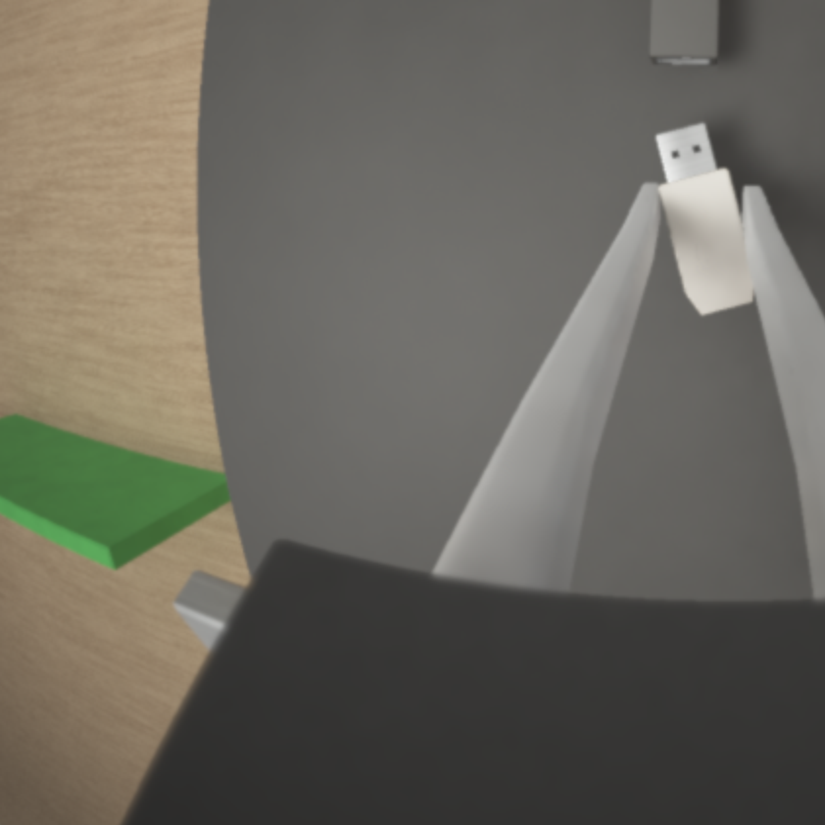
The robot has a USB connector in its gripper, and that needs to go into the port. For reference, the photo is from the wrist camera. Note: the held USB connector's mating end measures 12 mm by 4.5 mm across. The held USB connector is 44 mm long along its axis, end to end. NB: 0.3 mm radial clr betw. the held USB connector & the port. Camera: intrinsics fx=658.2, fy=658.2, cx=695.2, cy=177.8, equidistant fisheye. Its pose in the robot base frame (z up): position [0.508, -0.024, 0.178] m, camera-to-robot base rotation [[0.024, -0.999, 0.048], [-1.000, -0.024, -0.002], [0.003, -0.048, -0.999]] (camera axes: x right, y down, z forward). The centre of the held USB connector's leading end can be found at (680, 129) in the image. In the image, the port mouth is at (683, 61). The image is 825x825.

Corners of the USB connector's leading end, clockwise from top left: (655, 135), (704, 122), (704, 124), (656, 137)
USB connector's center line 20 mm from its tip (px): (701, 209)
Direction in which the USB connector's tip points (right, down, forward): [-0.25, -0.97, 0.05]
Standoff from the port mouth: 18 mm
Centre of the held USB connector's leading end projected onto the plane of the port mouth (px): (682, 56)
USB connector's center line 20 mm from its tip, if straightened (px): (678, 212)

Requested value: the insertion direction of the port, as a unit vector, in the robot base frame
[1.00, 0.00, 0.00]

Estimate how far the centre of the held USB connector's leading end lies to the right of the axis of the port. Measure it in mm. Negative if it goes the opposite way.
0

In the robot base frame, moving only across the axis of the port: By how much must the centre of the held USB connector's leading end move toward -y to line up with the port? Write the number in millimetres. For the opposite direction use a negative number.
0

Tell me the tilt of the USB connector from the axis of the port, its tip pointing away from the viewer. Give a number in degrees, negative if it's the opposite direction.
1

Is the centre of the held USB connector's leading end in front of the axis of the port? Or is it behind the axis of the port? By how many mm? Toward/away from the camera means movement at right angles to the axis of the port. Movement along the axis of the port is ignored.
Can't tell exactly from this view: probably between 8 mm in front and 2 mm behind. I'd look again from closer, or from another side.

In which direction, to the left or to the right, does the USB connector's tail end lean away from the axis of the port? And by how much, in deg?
16° right

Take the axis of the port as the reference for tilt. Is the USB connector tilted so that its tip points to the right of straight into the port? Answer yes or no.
no

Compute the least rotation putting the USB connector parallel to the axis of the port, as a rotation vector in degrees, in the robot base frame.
[0, 0, -16]
